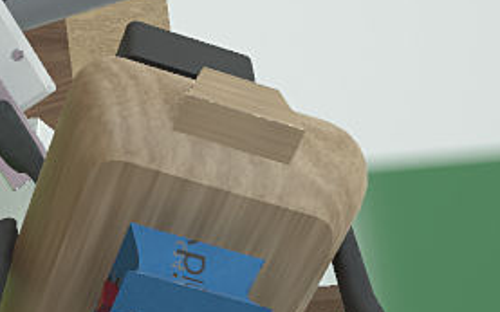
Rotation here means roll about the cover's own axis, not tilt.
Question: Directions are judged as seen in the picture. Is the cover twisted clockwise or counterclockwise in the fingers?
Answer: clockwise
